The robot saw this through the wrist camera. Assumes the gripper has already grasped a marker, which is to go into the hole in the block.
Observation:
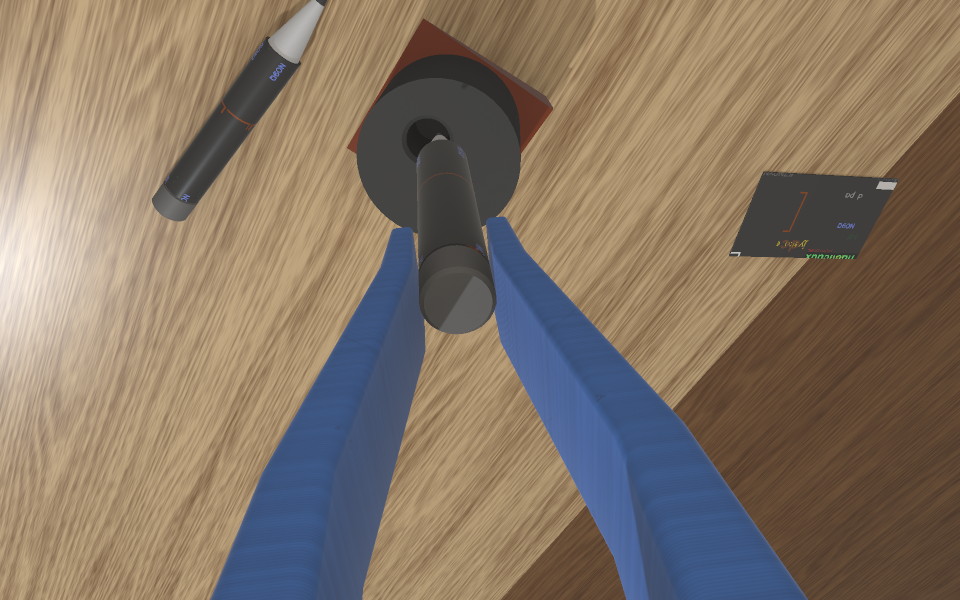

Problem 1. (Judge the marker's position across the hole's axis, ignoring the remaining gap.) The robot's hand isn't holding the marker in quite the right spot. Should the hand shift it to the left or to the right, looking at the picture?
It should shift it to the left.
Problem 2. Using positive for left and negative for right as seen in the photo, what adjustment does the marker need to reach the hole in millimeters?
+3.2 mm
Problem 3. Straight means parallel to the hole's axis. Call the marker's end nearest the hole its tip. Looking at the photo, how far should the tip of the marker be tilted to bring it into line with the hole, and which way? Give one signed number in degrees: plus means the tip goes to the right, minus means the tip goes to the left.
7°
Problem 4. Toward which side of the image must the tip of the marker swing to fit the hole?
Right
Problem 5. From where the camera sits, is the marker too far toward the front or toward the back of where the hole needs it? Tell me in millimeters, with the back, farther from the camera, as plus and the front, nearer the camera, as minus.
-9.1 mm
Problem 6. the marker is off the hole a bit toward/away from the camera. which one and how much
toward, 9.1 mm
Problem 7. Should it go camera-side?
No.
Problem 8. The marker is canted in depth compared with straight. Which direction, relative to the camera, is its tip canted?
Away from the camera
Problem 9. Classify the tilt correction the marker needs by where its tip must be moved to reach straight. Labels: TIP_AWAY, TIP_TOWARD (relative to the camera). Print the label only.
TIP_TOWARD
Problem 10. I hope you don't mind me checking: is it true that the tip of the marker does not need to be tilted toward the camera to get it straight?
No
